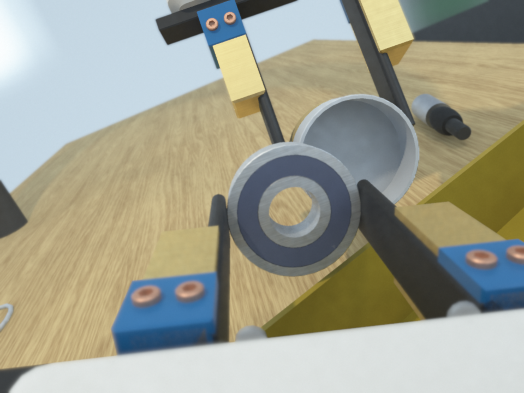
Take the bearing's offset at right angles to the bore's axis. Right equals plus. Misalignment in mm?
-28.7 mm
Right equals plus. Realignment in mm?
28.7 mm
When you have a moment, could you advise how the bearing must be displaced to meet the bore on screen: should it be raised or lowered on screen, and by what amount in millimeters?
Raised, 15.7 mm
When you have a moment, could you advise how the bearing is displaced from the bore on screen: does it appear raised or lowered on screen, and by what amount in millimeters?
Lowered, 15.7 mm
